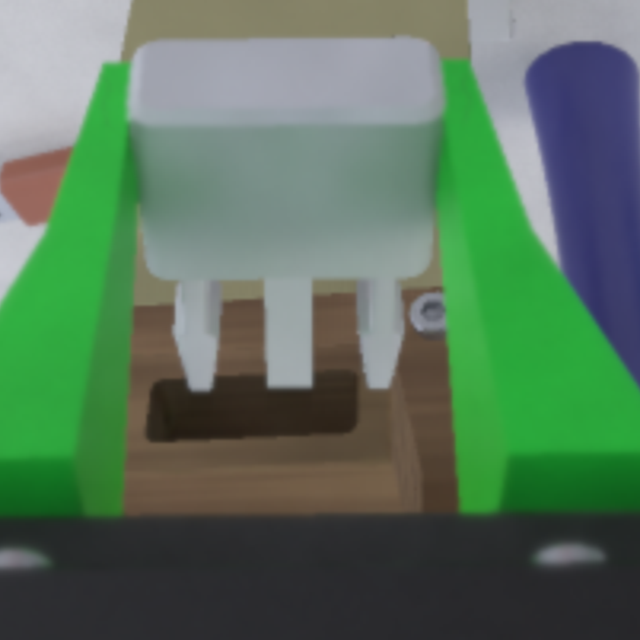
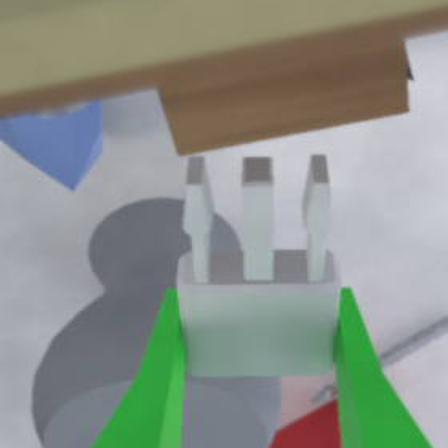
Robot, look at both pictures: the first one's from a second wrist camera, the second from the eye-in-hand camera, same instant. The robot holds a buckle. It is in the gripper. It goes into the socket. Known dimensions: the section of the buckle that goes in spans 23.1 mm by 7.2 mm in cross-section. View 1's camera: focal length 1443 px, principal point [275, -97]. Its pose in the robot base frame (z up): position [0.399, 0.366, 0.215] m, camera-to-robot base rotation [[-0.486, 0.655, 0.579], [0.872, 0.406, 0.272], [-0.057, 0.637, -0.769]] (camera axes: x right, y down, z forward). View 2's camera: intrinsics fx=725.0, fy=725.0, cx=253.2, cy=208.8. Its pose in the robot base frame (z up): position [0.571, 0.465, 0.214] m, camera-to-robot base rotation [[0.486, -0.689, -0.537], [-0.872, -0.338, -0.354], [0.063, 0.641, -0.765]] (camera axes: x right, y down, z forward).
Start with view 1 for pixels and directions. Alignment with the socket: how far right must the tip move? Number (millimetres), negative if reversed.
-5.4
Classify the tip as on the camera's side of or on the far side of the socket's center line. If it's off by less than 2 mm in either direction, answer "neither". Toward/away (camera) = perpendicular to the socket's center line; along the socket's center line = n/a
Camera's side
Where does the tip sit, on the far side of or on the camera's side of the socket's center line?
Camera's side
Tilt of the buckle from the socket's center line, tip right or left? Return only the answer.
Left
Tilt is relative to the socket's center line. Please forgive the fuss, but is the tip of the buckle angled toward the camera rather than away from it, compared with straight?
No
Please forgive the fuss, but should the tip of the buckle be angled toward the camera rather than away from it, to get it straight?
Yes
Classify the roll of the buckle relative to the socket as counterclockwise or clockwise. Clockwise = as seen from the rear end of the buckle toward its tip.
Counterclockwise
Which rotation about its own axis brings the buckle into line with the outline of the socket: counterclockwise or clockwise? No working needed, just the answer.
Clockwise
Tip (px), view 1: [289, 359]
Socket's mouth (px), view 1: [251, 405]
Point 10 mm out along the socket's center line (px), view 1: [233, 354]
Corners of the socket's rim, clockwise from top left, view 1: [151, 379], [358, 368], [357, 433], [143, 443]
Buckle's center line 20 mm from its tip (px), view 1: [288, 241]
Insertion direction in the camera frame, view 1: [0.18, 0.76, 0.62]
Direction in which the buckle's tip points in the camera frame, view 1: [0.01, 0.77, 0.64]
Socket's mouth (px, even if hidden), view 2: [287, 106]
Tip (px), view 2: [257, 169]
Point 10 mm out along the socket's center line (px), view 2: [297, 162]
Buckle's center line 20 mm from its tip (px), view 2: [258, 266]
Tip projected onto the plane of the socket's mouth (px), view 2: [245, 116]
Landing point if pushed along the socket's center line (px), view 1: [304, 407]
